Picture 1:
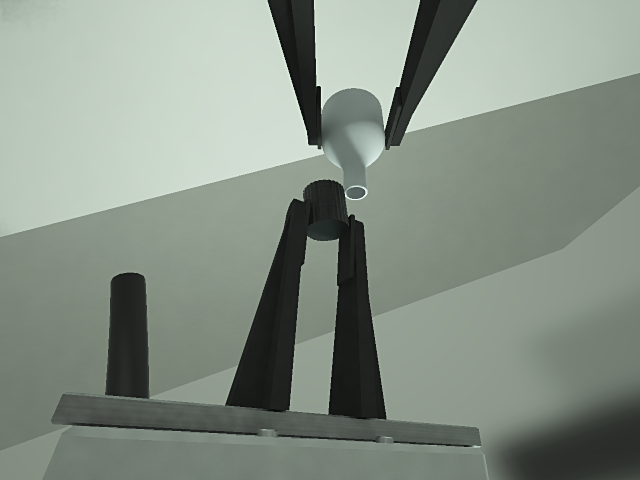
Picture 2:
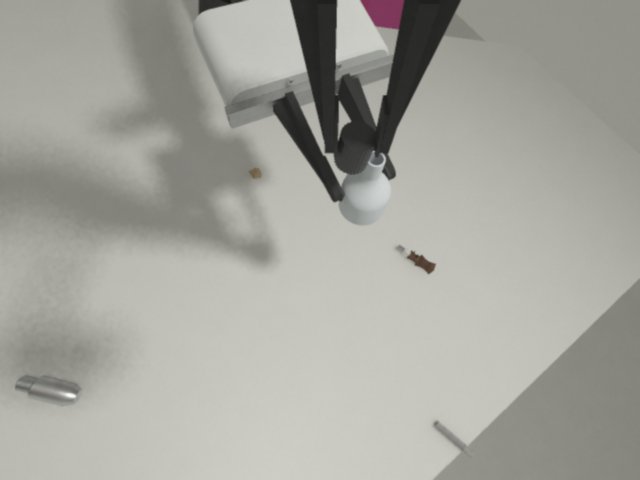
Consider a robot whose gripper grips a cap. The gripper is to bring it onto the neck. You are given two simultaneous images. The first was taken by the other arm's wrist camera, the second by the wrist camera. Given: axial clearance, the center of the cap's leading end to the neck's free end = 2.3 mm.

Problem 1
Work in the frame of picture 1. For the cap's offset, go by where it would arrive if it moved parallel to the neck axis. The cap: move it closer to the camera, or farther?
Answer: Farther
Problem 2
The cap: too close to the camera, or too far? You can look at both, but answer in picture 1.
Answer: Too close
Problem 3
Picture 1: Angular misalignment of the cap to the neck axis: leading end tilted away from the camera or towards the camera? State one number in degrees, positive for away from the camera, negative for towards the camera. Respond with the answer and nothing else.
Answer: -2
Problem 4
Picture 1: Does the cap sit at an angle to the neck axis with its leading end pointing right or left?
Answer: left
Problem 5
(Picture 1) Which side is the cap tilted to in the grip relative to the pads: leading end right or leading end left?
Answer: left
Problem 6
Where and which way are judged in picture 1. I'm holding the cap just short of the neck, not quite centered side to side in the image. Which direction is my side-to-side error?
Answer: Leftward.
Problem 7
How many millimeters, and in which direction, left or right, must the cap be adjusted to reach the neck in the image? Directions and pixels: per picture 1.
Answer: 14.2 mm, right
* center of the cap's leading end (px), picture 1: (323, 192)
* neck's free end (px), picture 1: (355, 193)
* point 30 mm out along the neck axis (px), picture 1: (358, 252)
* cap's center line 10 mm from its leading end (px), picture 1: (325, 211)
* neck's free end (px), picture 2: (376, 158)
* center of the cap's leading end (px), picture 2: (350, 160)
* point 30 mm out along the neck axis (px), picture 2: (388, 118)
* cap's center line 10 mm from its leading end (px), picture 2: (354, 148)
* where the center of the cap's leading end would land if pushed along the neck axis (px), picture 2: (350, 163)
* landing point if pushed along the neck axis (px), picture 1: (323, 188)
